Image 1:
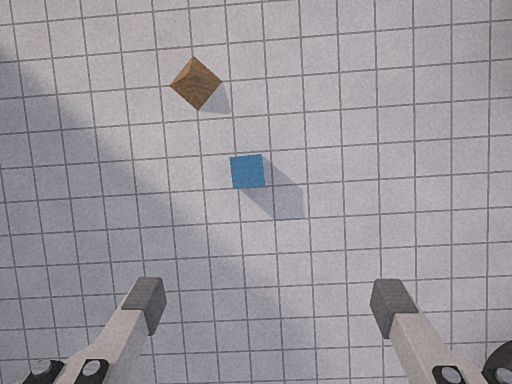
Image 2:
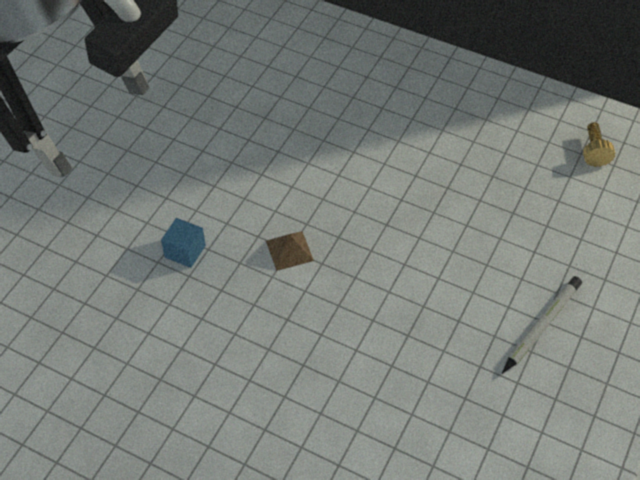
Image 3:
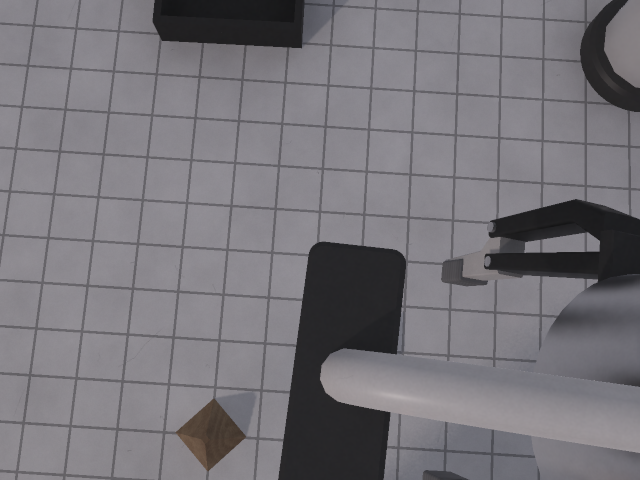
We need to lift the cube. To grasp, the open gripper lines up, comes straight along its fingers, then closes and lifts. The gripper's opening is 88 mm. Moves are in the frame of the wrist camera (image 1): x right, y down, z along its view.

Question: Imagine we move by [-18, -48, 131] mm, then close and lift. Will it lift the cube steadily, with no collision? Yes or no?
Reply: Yes
